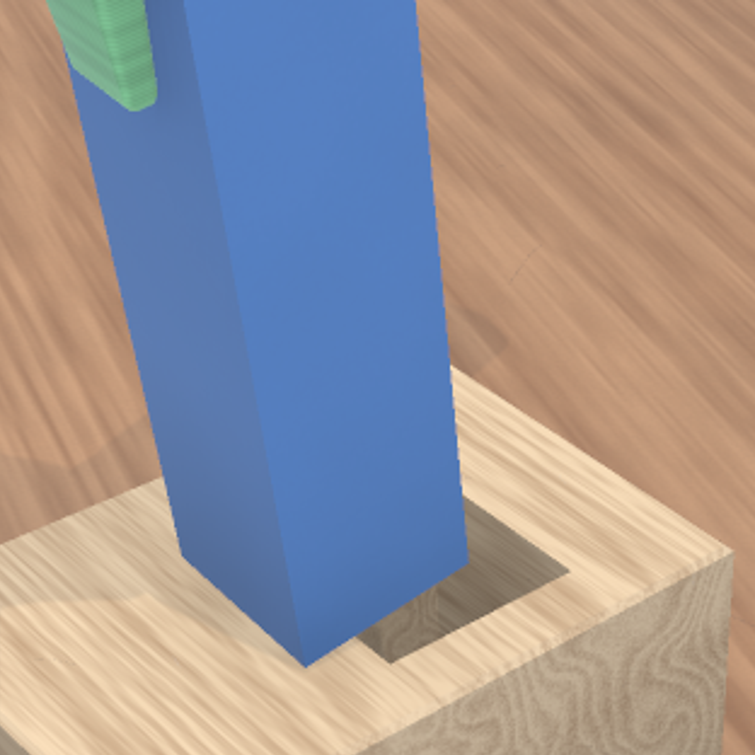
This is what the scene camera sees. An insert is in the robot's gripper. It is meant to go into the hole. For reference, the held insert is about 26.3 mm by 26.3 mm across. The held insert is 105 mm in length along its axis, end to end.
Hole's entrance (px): (412, 563)
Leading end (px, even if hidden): (326, 566)
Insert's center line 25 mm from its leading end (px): (303, 425)
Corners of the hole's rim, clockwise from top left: (252, 555), (432, 473), (571, 571), (390, 664)
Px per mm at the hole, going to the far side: 4.5
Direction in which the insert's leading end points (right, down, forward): [-0.03, 0.68, 0.73]
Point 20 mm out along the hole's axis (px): (406, 438)
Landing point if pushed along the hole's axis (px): (328, 584)
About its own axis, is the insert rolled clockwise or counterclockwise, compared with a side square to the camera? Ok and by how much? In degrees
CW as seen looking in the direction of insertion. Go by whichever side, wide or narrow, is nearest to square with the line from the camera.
30.8° counterclockwise
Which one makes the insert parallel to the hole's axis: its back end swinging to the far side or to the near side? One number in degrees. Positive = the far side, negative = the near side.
9.3
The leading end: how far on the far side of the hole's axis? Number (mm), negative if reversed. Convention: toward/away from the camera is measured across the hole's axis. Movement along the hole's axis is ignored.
-3
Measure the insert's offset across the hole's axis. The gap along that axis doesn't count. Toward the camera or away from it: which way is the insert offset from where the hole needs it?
Toward
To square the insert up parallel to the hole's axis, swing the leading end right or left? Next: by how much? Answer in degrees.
3.1° left
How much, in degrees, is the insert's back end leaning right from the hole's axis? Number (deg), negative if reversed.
-3.1
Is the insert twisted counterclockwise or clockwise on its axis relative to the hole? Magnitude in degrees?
0.8° counterclockwise
